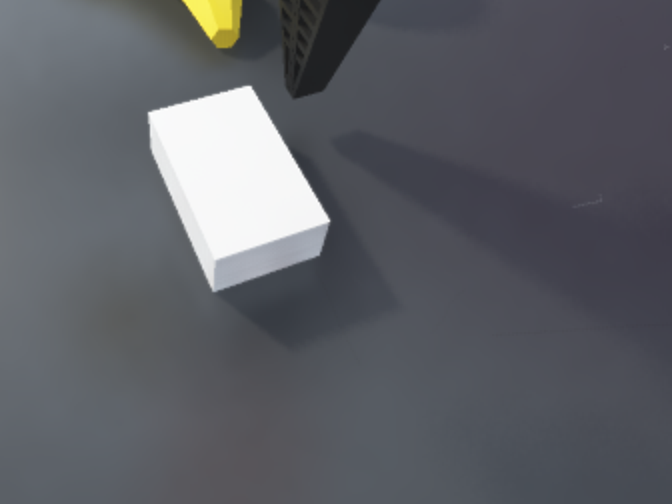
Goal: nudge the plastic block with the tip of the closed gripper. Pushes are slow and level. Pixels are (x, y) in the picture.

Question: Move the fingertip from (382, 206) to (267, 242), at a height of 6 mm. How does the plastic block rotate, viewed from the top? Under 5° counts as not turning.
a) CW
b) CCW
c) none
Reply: a
